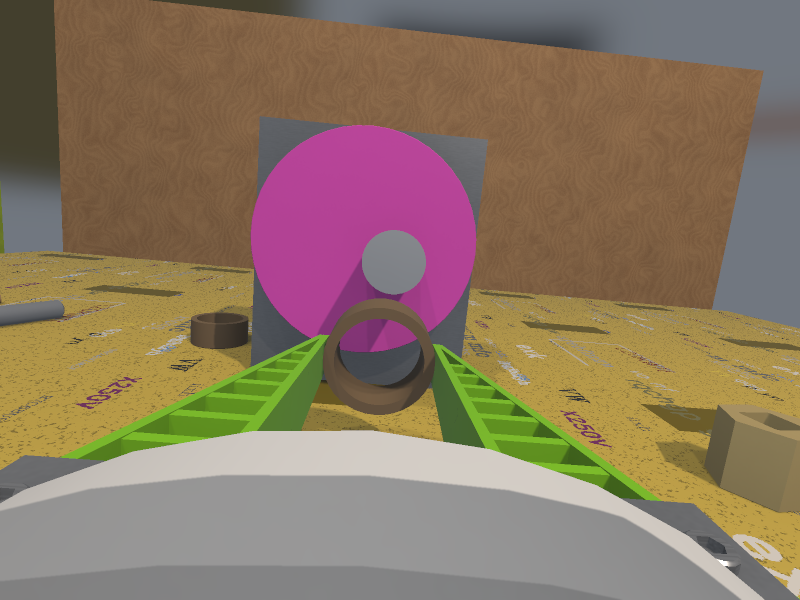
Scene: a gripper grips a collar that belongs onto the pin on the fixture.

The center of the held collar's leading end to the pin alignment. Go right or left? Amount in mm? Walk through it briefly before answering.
Leading end at [380, 347], pin at [393, 262]
Gap along the axis ≈ 26.5 mm
Pushed straight on, it lands at [381, 327]
Its miss has a component of 12.3 px left
Scale that way ≈ 2.71 px/mm
Offset = 12.3 / 2.71 = 4.5 mm
Answer: right, 4.5 mm
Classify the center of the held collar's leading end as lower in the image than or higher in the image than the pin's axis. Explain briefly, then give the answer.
Leading end at [380, 347], pin at [393, 262]
Gap along the axis ≈ 26.5 mm
Pushed straight on, it lands at [381, 327]
Its miss has a component of 65.2 px down in the image
Scale that way ≈ 2.68 px/mm
Offset = 65.2 / 2.68 = 24.3 mm
Answer: lower
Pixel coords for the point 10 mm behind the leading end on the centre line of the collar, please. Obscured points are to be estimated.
[379, 357]
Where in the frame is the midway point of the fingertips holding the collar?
[379, 354]
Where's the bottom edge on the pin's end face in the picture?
[394, 294]
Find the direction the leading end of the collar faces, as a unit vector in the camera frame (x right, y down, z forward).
[-0.03, -0.19, 0.98]
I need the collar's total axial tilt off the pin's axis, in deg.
1°
